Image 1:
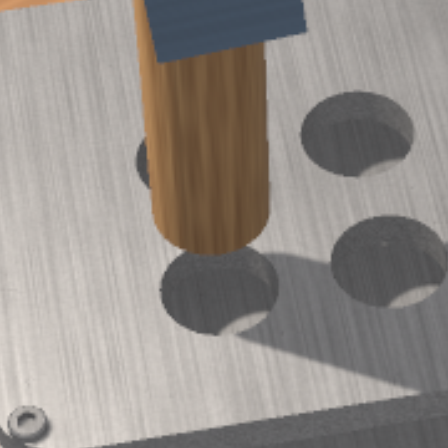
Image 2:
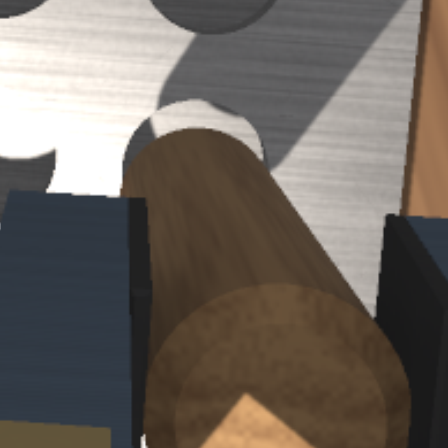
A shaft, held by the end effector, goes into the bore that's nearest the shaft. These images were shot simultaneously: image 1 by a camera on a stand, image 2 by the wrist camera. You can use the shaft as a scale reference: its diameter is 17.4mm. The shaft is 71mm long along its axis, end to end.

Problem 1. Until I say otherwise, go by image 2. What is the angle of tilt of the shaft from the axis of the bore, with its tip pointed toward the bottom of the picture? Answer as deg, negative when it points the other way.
1.2
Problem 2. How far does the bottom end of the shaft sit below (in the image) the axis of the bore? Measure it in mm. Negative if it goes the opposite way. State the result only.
0.0
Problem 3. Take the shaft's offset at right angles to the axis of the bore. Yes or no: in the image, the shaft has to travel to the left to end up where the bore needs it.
No
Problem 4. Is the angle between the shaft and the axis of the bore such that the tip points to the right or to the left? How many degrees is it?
left, 1.1 degrees
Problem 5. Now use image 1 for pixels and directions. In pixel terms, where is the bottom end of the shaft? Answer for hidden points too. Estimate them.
(211,217)
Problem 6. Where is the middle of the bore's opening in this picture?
(219,287)
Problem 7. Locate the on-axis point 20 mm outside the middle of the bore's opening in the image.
(211,203)
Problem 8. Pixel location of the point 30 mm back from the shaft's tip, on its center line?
(203,80)
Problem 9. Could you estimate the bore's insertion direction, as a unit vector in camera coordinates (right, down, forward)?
[0.00, 0.57, 0.82]
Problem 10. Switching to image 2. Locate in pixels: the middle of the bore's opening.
(195,172)
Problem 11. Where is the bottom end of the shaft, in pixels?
(195,200)
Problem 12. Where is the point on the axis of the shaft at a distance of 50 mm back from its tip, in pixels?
(243,327)
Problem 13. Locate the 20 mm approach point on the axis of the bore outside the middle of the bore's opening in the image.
(205,208)
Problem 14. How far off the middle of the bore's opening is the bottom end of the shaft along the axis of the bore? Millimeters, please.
15.8 mm
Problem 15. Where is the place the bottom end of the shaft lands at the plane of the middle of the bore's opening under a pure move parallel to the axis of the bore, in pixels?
(187,172)
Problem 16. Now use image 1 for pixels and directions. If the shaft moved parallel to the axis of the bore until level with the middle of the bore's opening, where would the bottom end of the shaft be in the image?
(218,283)
